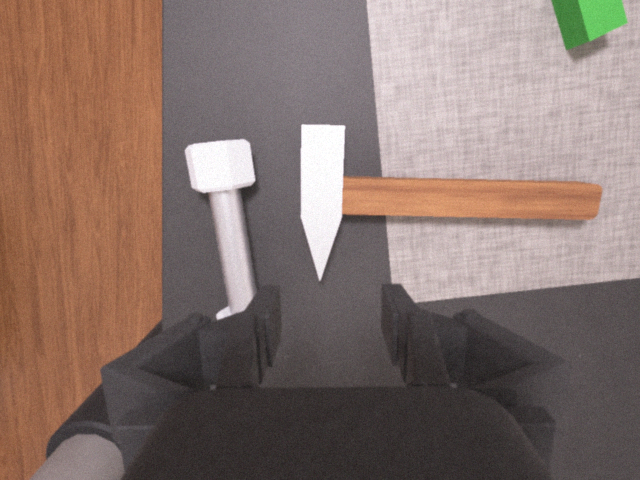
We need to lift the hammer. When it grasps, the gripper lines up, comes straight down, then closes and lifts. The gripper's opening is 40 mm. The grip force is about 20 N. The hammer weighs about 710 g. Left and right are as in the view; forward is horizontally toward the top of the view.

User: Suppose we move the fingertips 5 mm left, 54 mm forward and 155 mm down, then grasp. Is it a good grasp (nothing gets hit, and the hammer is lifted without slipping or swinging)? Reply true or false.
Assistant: true

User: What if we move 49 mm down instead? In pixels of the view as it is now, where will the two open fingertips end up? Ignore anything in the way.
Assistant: (292, 268) and (368, 267)

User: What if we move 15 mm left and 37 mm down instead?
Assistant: (259, 275) and (339, 274)
